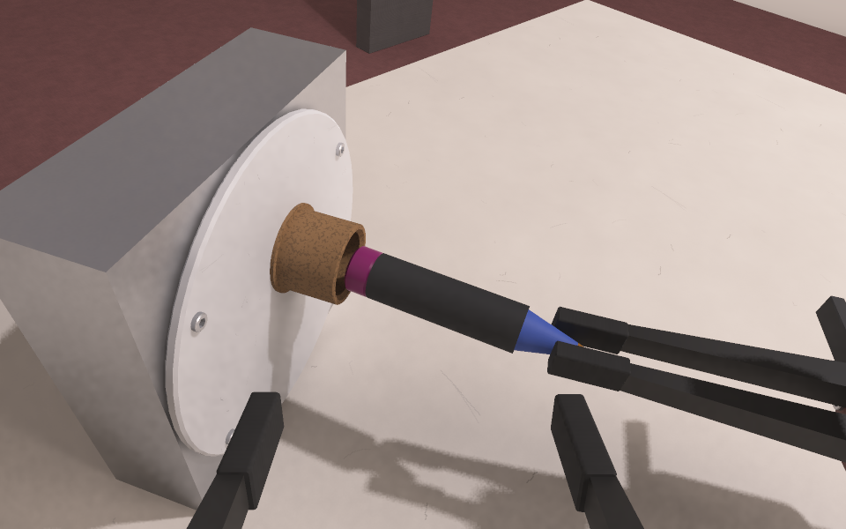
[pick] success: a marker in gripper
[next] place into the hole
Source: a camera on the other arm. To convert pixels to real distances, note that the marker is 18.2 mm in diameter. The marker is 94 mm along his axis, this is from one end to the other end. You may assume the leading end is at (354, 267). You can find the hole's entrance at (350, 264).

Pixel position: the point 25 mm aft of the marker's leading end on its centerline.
(413, 289)

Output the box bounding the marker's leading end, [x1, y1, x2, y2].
[344, 247, 363, 286]

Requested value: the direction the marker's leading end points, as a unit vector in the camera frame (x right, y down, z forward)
[-0.92, -0.33, 0.21]

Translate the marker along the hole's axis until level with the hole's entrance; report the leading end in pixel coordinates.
(349, 265)

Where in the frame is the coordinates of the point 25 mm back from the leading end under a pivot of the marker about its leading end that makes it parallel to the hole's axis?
(415, 285)

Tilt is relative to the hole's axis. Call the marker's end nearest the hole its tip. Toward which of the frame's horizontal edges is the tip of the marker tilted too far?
Toward the top edge

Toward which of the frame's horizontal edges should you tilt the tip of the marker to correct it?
Toward the bottom edge

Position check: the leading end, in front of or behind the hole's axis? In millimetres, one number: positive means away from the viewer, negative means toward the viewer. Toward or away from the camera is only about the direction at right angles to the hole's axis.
-1.1

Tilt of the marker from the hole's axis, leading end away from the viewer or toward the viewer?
away

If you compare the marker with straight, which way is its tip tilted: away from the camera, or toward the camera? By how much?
Away from the camera, 4 degrees
